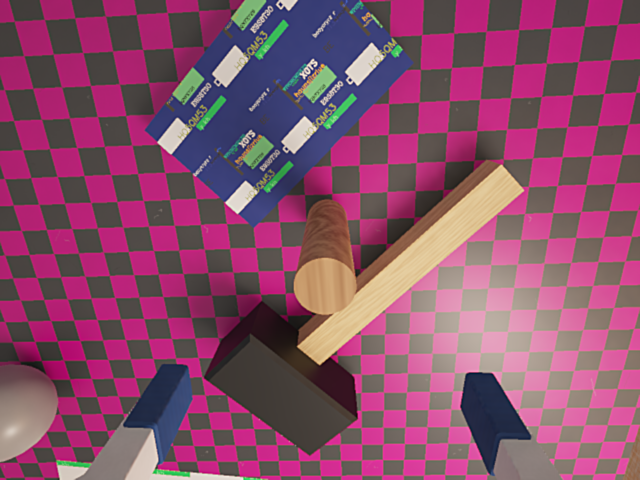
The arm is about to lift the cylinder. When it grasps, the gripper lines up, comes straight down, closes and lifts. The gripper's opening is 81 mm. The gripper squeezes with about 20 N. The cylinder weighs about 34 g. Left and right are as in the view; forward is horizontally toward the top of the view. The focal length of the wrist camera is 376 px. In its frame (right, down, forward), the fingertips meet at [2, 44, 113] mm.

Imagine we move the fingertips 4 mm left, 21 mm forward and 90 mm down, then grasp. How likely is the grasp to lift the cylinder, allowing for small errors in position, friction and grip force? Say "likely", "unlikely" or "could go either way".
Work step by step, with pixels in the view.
Open fingertips: [241, 226] and [401, 229]
Their height above the table: 65 mm
Way in: clear.
The fingers overlap it by 38 mm from their tips.
They meet a corner or a slope.
That's too steep for friction to hold.
Answer: unlikely

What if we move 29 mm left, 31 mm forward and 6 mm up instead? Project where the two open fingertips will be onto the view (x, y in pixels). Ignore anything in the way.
[60, 297] and [371, 304]

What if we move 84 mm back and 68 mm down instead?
[252, 421] and [401, 425]

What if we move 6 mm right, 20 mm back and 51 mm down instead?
[250, 339] and [433, 343]
